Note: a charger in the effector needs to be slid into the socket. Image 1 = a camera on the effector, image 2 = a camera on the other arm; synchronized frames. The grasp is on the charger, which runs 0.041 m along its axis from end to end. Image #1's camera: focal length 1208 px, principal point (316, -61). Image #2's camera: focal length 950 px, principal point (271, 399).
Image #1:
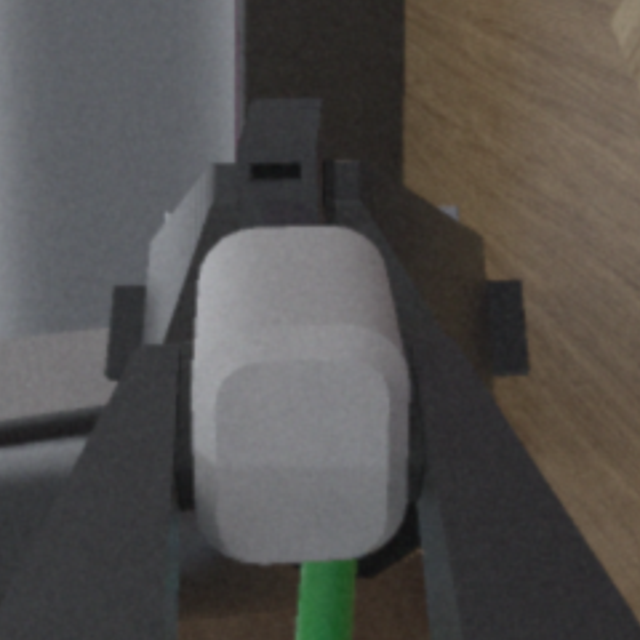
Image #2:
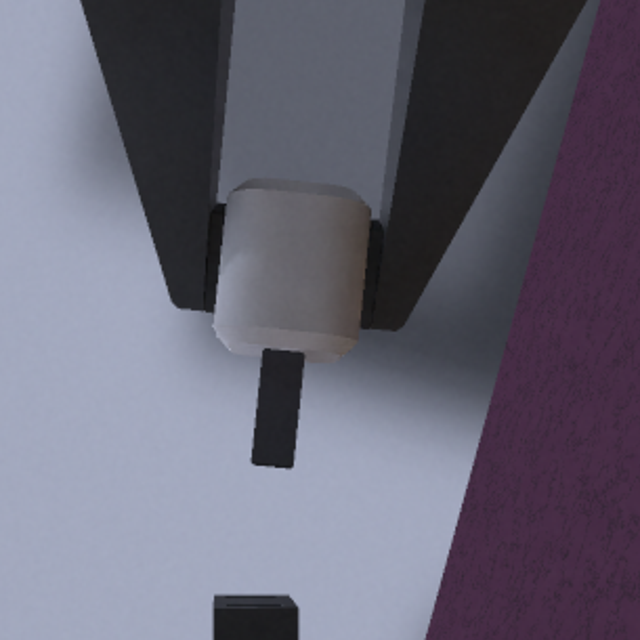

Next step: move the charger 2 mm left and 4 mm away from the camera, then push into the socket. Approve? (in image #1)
No. Tilt the charger's back end 7 deg left and 3 deg toward the camera, pivoting on its leading end. Twist it 2 deg counterclockwise, as seen from its back end. Then make that move, and slide it straight in.
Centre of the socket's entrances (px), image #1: (278, 213)
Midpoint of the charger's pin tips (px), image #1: (287, 248)
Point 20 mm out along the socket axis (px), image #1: (266, 275)
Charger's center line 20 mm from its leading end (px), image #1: (293, 337)
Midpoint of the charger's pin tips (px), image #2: (271, 465)
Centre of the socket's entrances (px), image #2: (253, 600)
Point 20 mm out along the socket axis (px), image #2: (253, 465)
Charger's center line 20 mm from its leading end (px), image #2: (284, 336)
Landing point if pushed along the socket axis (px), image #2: (271, 598)
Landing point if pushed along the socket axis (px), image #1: (296, 189)
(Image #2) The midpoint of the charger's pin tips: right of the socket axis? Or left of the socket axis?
Right
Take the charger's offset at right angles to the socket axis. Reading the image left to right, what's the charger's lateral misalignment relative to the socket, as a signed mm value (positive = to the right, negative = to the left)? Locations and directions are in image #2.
+3 mm
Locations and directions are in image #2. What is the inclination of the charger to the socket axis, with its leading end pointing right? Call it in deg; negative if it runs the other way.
-6
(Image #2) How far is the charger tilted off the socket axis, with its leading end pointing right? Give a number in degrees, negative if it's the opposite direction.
-6
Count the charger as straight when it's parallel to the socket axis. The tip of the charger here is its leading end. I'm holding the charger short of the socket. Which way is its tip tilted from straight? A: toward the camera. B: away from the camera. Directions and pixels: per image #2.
B
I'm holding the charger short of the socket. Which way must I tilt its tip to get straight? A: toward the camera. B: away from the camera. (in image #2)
A
